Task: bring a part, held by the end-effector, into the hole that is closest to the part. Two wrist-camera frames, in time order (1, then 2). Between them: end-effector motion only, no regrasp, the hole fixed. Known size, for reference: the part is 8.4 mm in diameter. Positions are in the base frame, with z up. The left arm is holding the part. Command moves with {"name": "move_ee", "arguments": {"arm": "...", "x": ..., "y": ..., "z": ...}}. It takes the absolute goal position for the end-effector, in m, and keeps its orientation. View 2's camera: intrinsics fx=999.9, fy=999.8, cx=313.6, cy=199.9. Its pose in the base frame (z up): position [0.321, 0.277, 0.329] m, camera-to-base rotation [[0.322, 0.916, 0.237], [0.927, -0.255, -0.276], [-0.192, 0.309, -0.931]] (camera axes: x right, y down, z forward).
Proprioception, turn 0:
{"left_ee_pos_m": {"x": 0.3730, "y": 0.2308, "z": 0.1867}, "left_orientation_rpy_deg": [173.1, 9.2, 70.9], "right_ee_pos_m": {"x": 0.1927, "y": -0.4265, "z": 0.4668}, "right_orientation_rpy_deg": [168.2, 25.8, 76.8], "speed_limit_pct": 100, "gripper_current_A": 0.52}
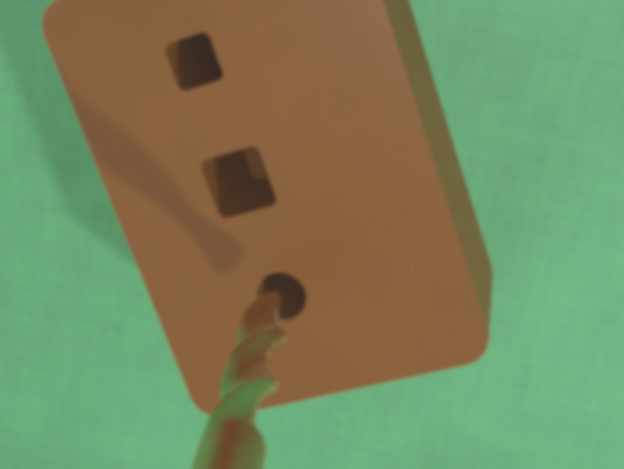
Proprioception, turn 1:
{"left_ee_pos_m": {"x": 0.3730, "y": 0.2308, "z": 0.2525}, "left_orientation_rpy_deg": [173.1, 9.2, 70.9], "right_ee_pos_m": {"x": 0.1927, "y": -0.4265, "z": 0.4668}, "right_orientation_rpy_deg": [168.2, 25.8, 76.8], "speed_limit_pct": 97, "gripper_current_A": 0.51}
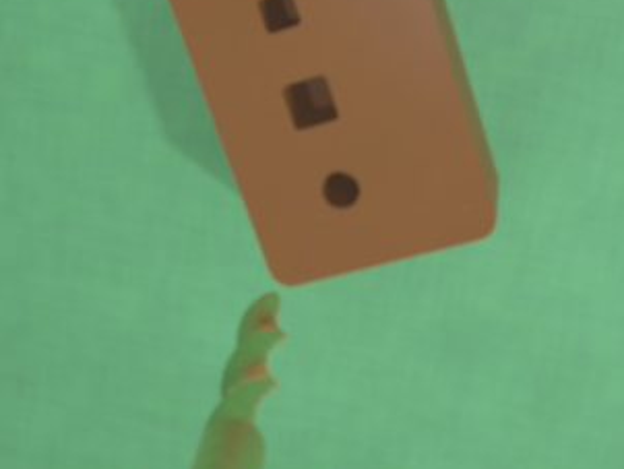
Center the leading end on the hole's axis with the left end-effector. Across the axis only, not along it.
{"name": "move_ee", "arguments": {"arm": "left", "x": 0.3734, "y": 0.2313, "z": 0.2525}}

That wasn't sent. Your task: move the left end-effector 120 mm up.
{"name": "move_ee", "arguments": {"arm": "left", "x": 0.3730, "y": 0.2308, "z": 0.3725}}
